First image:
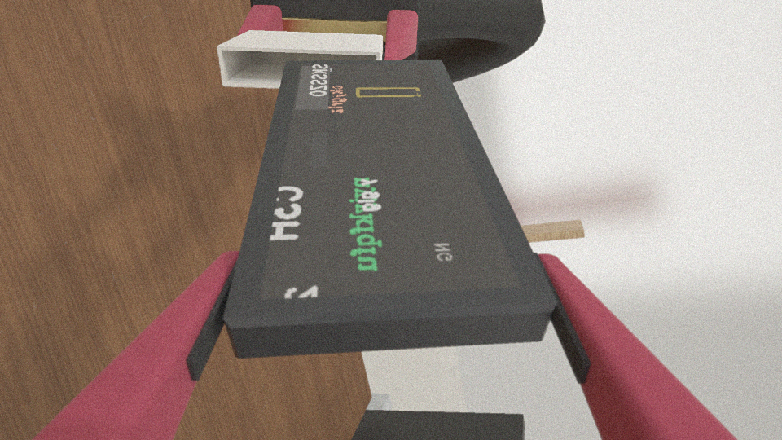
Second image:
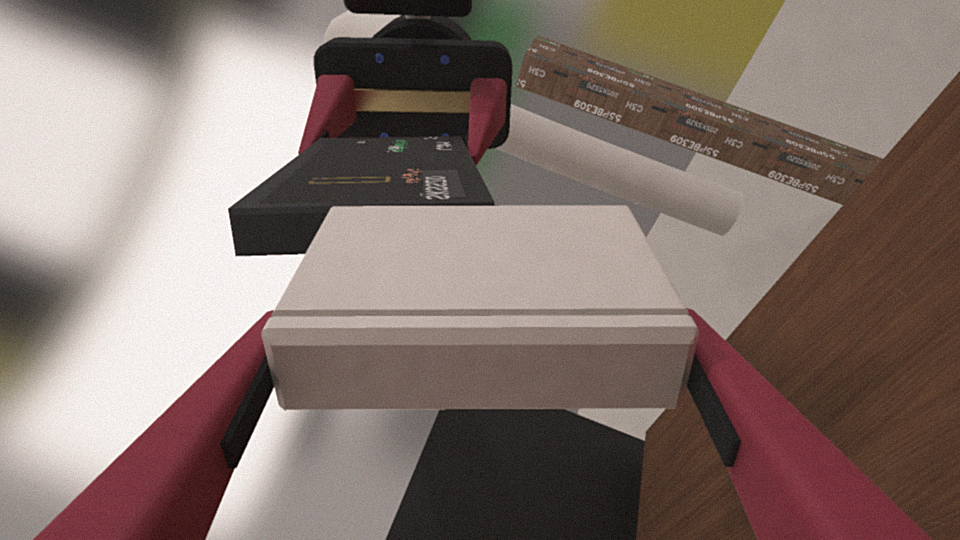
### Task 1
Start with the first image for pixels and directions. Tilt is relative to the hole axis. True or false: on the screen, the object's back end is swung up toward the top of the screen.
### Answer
False

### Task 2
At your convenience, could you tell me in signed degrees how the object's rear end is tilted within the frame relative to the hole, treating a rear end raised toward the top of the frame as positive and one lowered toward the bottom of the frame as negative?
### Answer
-10°

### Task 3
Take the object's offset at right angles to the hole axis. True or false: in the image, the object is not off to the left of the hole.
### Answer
True

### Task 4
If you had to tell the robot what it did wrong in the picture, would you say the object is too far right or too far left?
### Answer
I'd say it's too far right.

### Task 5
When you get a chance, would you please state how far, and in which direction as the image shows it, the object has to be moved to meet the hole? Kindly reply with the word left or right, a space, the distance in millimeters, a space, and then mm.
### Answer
left 25.1 mm

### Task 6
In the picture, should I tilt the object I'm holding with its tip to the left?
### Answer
No

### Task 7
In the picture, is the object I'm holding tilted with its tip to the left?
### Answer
Yes

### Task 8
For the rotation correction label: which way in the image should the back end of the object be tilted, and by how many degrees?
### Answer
Left, 5°

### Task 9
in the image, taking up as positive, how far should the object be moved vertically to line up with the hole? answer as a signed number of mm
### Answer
+0.8 mm
